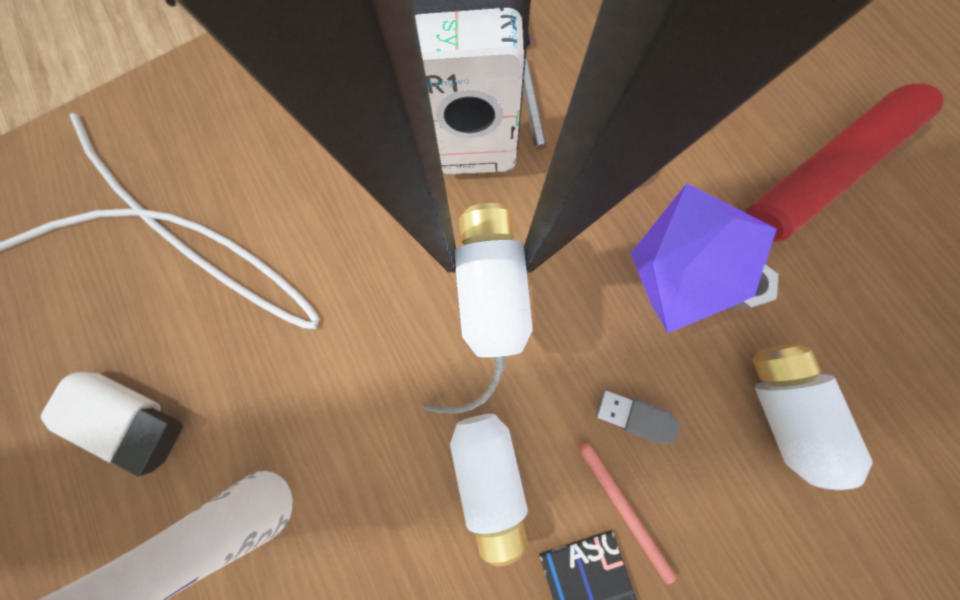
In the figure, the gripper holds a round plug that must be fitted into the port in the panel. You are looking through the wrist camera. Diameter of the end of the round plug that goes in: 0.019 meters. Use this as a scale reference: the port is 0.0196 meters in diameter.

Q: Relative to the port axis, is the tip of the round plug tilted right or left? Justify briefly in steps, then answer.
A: Tip at (484, 208)
50 mm back along its center line: (498, 348)
If it were straight, that would be at (488, 350)
The difference has a component of 11.2 px right
At about 2.93 px/mm, that's 11.2 / 2.93 = 3.8 mm
Its tail end leans asin(3.8 / 50) = 4° that way, so its tip points left
So: Left

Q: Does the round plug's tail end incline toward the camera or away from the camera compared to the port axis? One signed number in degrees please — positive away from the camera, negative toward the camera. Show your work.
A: If it were straight, the round plug would be seen about 65° from end-on
It's seen about 74° from end-on
Its tail end leans 74 - 65 = 9° away from the camera, so its tip points toward the camera
So: 9
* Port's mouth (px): (469, 116)
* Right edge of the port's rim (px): (495, 115)
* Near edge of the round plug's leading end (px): (485, 203)
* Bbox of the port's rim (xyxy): [443, 96, 495, 133]
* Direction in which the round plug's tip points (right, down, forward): [-0.10, -0.99, 0.03]
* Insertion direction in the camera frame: [-0.02, -0.98, 0.17]

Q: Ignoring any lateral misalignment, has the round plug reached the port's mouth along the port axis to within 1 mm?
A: No
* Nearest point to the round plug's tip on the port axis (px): (471, 209)
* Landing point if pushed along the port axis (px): (482, 115)
